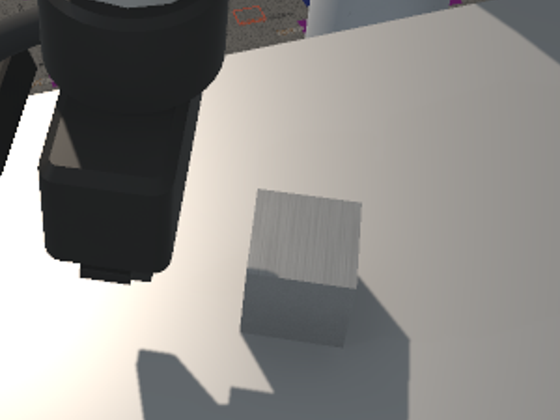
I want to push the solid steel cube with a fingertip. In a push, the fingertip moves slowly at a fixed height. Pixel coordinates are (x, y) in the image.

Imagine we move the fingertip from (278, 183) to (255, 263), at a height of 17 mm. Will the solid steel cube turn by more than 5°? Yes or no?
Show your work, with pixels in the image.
In the image, it goes mostly down.
The center of mass is at (300, 268). Projected to the push's height, it's at (298, 276).
The push's line passes left of the center of mass.
Pushing down, left of the center of mass, turns it counterclockwise.
Answer: Yes
